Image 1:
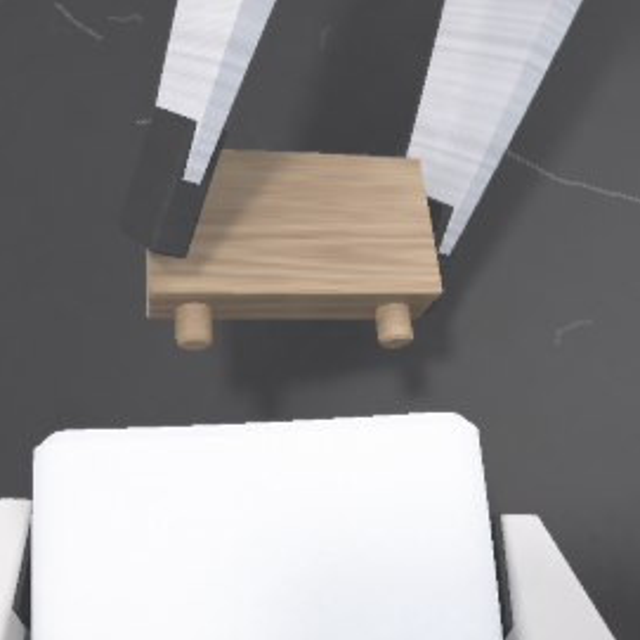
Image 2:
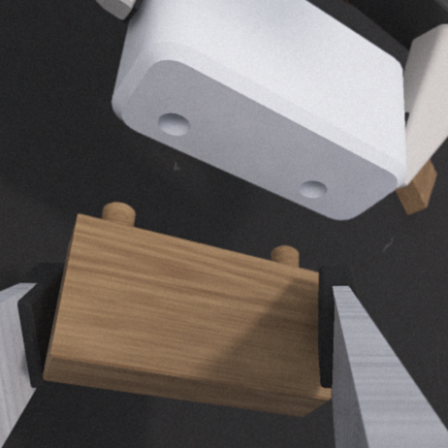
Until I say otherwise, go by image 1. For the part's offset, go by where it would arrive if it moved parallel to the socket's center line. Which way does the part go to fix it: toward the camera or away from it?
Toward the camera, 4.7 mm.

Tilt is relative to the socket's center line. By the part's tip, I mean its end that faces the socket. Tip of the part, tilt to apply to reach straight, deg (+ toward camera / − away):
2°

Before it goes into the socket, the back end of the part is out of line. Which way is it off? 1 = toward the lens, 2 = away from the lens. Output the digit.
1

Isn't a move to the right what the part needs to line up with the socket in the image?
No

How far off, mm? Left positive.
-5.8 mm

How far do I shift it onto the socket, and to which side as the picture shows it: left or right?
5.8 mm to the left
